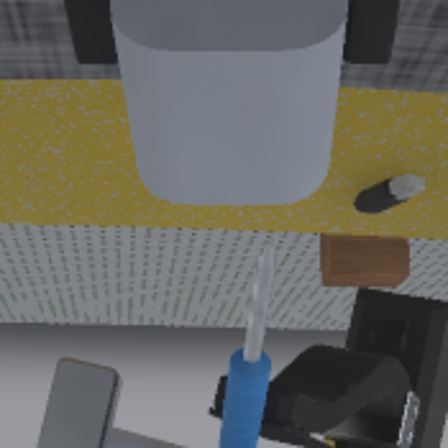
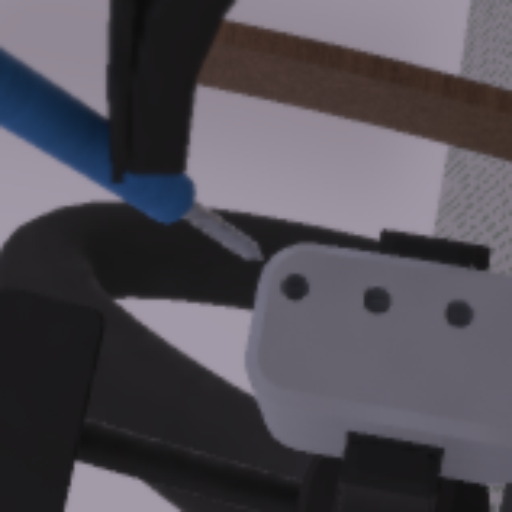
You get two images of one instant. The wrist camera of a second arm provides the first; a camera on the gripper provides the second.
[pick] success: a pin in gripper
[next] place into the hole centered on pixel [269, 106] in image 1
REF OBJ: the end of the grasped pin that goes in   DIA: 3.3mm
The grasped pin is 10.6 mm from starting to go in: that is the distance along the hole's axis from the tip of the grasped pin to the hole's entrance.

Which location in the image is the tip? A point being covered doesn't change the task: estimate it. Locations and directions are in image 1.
(270, 238)
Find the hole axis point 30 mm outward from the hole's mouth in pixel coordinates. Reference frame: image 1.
(266, 203)
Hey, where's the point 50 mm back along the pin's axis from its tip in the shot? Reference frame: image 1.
(241, 424)
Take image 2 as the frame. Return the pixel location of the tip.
(261, 258)
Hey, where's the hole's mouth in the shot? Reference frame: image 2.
(377, 299)
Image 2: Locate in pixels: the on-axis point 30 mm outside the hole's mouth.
(376, 232)
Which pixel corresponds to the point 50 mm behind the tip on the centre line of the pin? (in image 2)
(100, 150)
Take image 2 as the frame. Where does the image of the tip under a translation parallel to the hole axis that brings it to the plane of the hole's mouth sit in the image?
(267, 280)
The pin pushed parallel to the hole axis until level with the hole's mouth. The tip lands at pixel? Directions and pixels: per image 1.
(271, 203)
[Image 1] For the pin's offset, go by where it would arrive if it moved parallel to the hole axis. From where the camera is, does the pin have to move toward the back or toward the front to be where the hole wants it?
back
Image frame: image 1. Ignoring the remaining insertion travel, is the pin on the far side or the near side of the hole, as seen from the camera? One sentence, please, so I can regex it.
It is on the near side.
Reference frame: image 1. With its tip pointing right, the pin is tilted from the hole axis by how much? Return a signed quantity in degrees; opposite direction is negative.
5
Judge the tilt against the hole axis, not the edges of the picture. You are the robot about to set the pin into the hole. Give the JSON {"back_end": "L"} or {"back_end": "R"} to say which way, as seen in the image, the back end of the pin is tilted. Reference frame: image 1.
{"back_end": "L"}
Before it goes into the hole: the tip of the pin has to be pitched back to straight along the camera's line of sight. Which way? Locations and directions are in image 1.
Toward the lens
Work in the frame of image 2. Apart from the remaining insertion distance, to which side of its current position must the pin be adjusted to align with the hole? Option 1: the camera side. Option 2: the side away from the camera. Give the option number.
1
